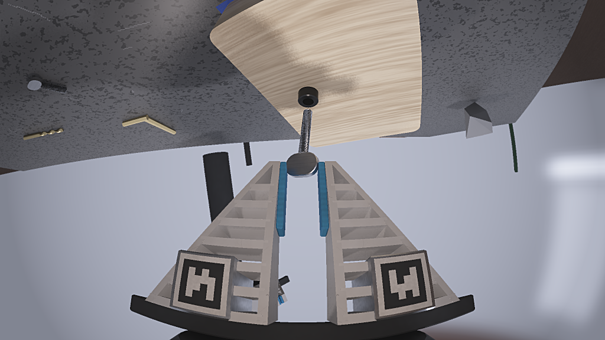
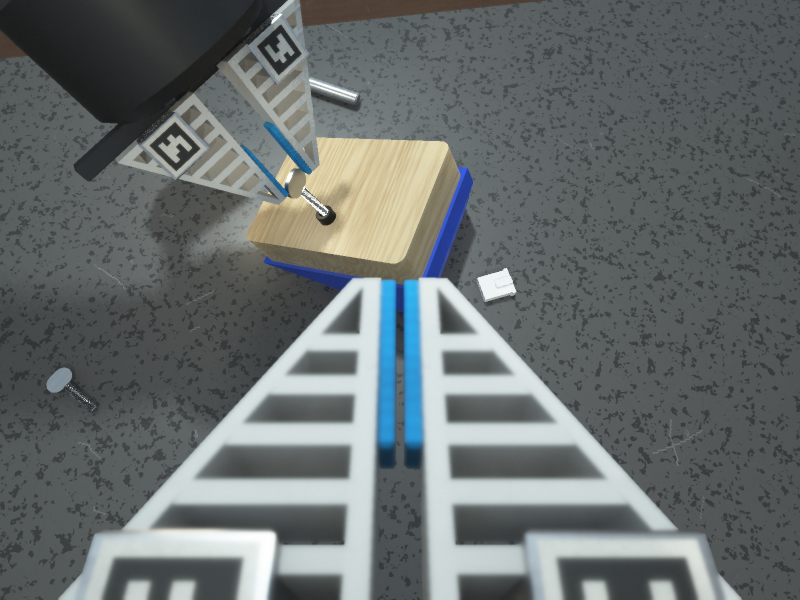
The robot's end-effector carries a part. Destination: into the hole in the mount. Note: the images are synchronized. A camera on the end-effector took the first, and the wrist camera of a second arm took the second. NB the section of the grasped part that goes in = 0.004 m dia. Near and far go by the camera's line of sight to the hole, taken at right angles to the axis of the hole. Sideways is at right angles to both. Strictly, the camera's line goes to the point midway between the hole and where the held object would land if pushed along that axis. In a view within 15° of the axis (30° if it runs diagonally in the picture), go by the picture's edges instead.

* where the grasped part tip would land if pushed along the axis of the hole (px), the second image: x=327, y=215
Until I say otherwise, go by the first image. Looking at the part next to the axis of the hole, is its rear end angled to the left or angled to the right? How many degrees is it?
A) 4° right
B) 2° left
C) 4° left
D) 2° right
C
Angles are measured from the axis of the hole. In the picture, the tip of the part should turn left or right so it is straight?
left
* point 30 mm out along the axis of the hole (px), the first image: x=306, y=168
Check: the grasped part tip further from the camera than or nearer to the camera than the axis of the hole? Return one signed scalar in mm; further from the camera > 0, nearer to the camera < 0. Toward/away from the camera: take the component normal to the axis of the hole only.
3.5
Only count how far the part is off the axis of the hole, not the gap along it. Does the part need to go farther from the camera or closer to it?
Closer to the camera, by 3.5 mm.
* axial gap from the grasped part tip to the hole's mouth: 2.5 mm
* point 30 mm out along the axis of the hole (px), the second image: x=289, y=172
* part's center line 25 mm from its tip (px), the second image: x=294, y=182
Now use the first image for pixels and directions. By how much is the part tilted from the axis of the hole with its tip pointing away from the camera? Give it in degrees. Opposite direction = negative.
-1
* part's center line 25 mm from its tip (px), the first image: x=301, y=165
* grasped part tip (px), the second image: x=324, y=212
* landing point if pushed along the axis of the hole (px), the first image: x=308, y=107
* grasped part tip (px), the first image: x=307, y=111
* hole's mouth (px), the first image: x=308, y=101
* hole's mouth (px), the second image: x=323, y=212
